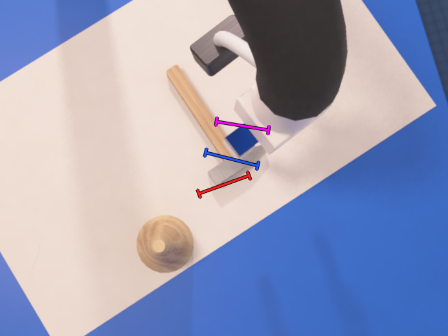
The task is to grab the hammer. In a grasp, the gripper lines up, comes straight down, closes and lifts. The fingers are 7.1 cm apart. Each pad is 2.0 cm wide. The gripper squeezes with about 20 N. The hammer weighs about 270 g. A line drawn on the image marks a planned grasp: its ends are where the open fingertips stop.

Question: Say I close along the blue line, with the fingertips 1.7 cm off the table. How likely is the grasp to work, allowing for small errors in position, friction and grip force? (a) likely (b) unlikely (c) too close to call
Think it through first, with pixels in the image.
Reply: Open fingertips: [205, 152] and [257, 165]
Way in: clear.
The fingers overlap it by 0.4 cm from their tips.
Width at the pads: 3.7 cm
Once gripped, the pads press on it head-on.
Weight: about 270 g
Center of mass: [229, 159], 1.1 cm horizontally from the middle of where it's gripped
The pads can hold that.
Answer: a
